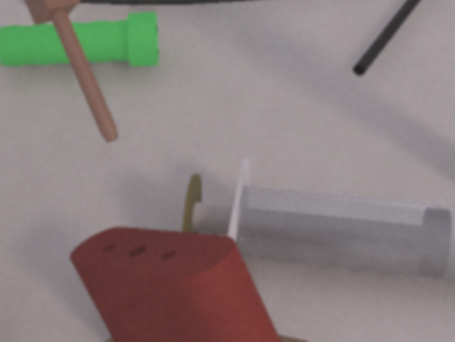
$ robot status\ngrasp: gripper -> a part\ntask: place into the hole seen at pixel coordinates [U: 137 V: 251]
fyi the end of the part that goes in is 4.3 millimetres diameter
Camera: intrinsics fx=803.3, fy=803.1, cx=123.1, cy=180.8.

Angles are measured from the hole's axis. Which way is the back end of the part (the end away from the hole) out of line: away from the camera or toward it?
Away from the camera
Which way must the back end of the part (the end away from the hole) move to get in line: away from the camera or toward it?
Toward it
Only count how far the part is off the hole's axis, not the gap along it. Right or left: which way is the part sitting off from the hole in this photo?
right
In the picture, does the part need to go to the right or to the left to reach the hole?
It needs to go to the left.
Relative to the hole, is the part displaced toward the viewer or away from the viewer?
Toward the viewer
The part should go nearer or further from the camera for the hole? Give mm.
Further, 6.3 mm.
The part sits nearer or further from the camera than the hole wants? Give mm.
Nearer, 6.3 mm.
